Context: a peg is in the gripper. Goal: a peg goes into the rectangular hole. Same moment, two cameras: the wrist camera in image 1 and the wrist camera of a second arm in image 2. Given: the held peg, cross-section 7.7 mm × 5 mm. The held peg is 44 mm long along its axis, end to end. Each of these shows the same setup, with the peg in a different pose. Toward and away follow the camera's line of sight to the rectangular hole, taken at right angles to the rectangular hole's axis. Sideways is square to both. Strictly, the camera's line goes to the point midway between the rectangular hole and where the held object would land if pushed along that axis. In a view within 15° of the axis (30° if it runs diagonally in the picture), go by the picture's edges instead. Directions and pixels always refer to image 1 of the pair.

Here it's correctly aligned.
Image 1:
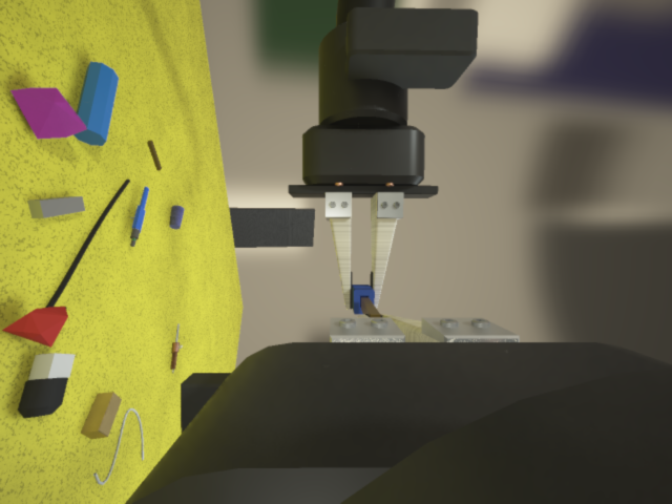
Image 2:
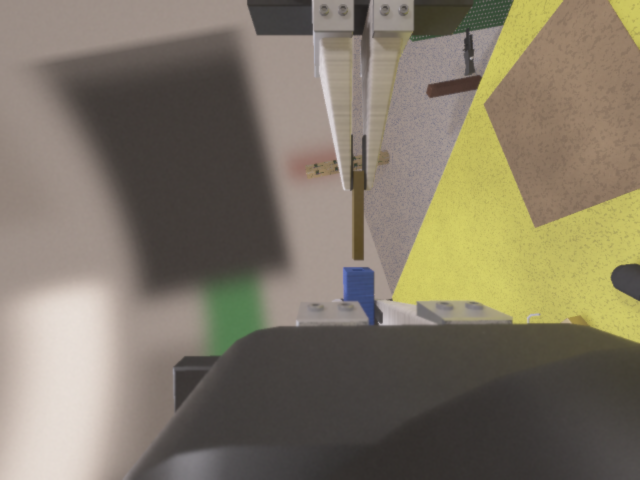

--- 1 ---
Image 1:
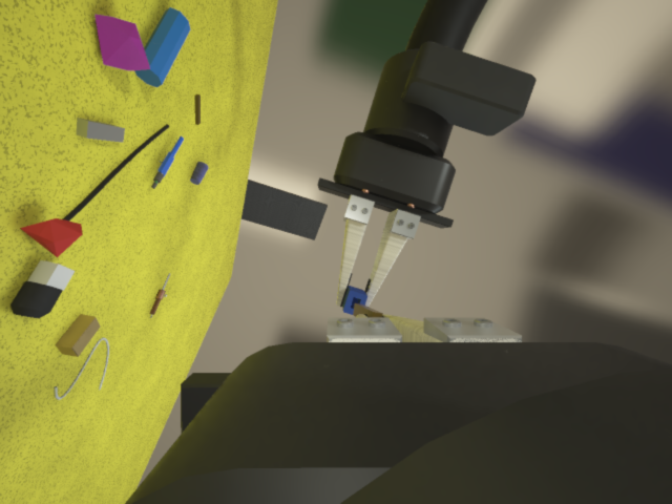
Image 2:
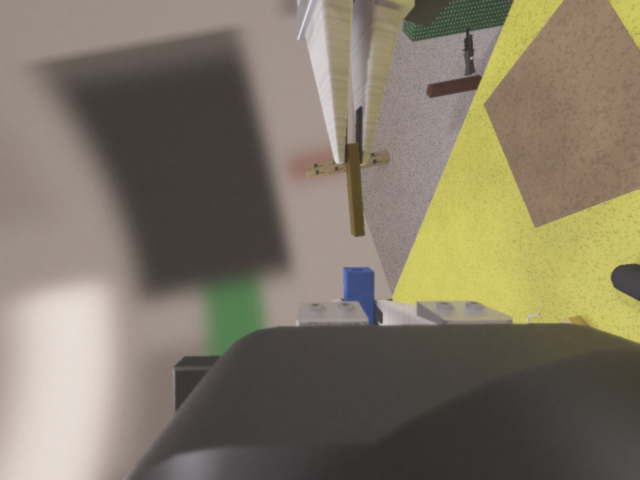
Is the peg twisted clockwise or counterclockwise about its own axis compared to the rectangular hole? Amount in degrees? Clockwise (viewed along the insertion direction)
Counterclockwise, 8°

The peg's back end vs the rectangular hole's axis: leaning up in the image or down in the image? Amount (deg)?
Up, 6°

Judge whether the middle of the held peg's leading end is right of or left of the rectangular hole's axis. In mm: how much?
0.0 mm

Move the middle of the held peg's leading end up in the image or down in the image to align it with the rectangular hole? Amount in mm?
Up, 0.1 mm

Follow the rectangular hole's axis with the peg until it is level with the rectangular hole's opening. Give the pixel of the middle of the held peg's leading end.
(355, 304)

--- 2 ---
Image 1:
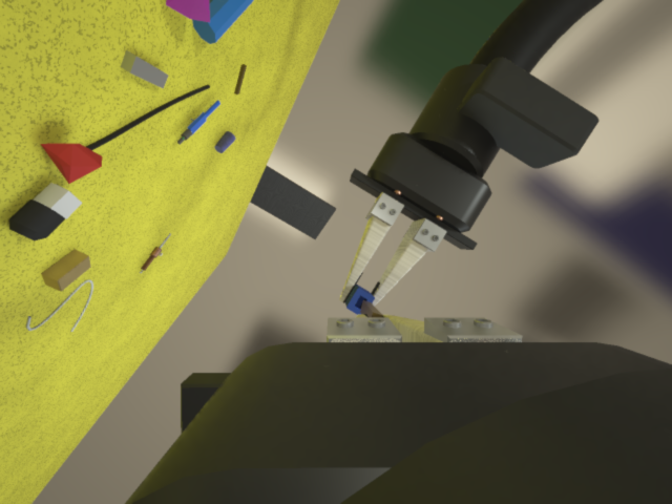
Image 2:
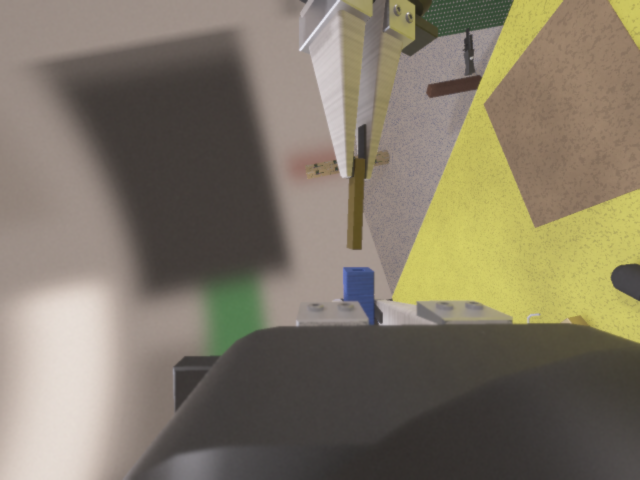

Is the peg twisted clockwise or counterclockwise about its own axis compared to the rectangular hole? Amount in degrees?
Counterclockwise, 15°

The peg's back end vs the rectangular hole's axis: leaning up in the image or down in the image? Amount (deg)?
Up, 3°

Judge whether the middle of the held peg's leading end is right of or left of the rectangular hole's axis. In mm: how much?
Right, 1.9 mm

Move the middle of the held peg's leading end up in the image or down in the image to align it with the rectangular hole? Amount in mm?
Up, 0.8 mm

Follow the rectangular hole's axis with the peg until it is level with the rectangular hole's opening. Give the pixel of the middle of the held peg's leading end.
(363, 304)

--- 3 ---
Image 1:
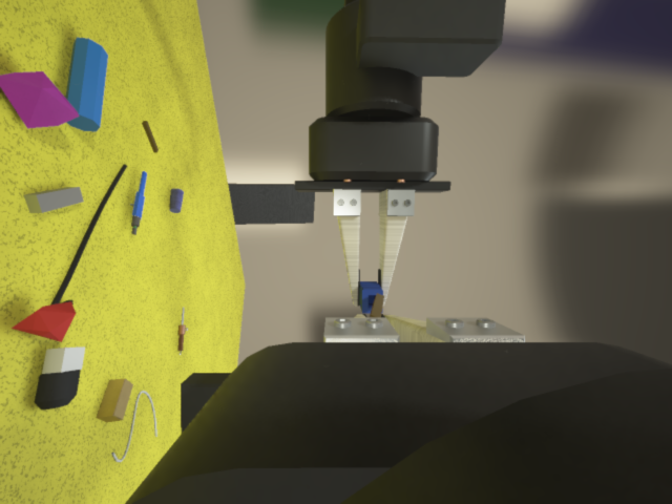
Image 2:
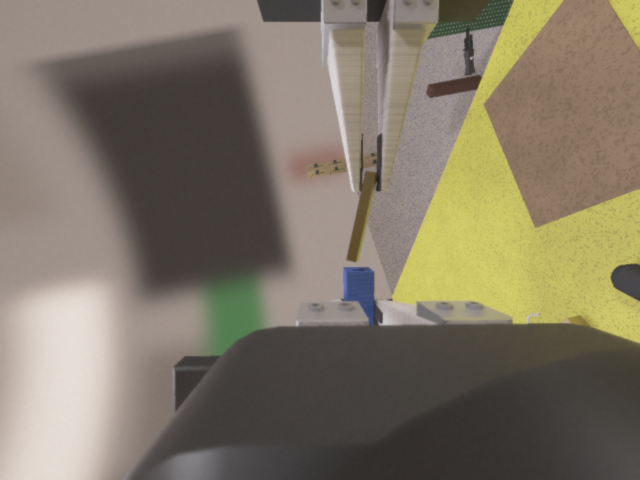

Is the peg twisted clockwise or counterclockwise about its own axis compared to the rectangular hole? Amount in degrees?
Clockwise, 18°

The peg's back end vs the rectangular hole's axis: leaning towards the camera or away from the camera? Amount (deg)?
Towards, 6°

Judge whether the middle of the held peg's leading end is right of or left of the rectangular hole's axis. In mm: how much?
Right, 4.0 mm

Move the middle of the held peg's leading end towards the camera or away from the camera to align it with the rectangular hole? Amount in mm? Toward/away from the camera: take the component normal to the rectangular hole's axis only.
Away, 0.8 mm

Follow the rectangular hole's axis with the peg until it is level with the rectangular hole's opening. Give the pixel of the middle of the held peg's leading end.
(377, 297)

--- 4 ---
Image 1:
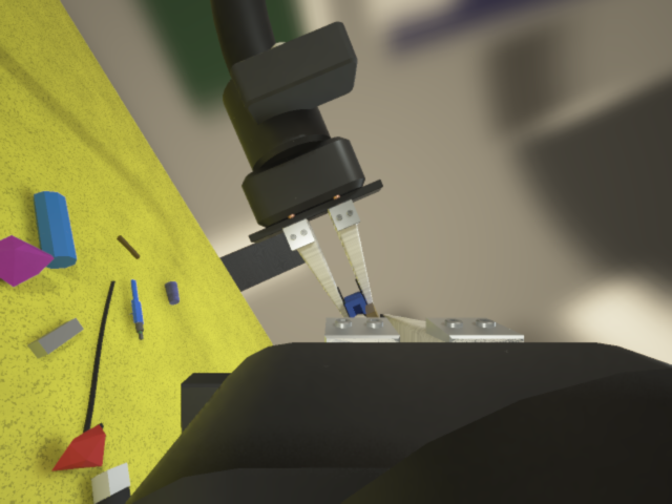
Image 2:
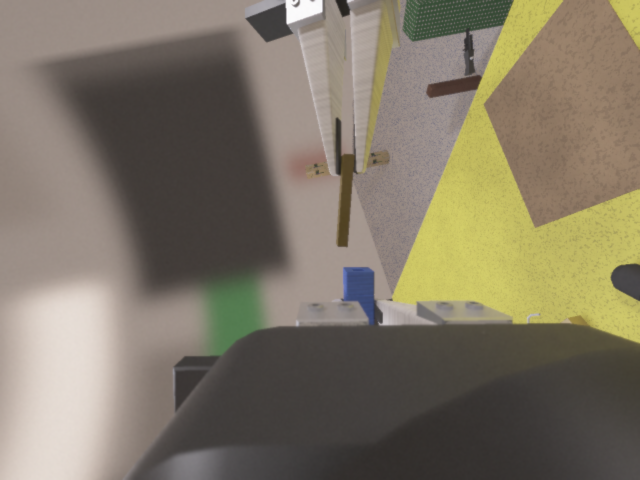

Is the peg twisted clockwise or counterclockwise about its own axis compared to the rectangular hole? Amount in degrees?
Counterclockwise, 2°

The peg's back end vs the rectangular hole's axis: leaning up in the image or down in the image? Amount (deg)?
Up, 5°

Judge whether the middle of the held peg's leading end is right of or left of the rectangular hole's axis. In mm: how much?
Right, 7.4 mm

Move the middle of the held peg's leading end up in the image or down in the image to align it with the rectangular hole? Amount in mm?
Down, 3.9 mm

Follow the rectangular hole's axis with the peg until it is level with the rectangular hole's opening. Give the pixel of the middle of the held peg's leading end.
(369, 305)

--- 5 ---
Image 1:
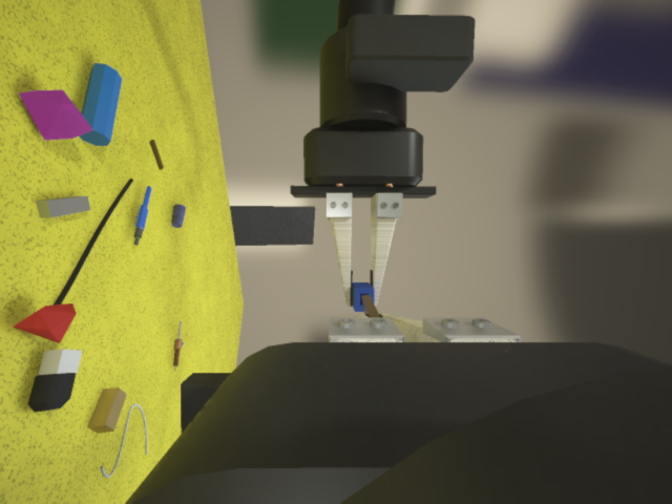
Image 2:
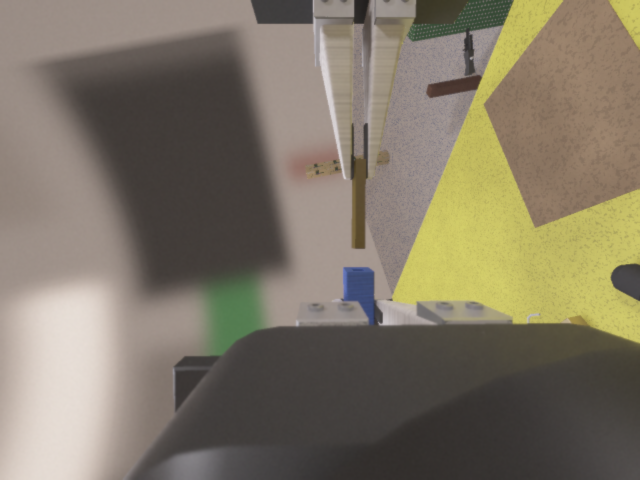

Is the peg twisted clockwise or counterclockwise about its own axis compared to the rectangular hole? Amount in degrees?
Counterclockwise, 6°

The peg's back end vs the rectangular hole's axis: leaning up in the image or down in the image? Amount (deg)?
Down, 3°

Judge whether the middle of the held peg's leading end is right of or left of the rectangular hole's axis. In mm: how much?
Right, 0.1 mm

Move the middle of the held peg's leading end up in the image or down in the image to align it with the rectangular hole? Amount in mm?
Down, 1.3 mm

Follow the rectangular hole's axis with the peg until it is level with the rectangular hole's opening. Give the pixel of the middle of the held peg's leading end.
(364, 297)
